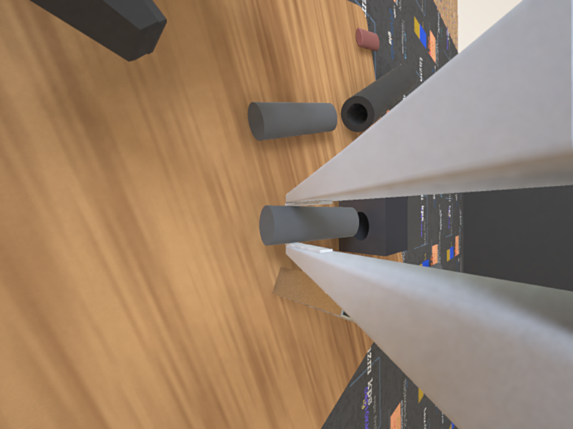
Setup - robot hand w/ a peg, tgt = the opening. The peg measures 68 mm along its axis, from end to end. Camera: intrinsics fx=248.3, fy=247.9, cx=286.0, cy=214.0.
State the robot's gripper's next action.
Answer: Tilt the peg's back end 4° toward the camera, pivoting on its tip. Move the peg 3.2 mm down in the image and 0.8 mm away from the camera. Then push it straight in.

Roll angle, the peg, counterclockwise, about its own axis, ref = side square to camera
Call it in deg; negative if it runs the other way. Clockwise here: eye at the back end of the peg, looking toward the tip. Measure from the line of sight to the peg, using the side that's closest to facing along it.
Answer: -3

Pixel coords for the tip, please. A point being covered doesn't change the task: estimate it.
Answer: [351, 221]

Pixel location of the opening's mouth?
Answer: [360, 226]

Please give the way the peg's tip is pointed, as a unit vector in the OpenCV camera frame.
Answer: [0.75, 0.00, 0.67]

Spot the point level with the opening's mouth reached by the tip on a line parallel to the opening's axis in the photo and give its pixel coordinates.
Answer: [361, 221]
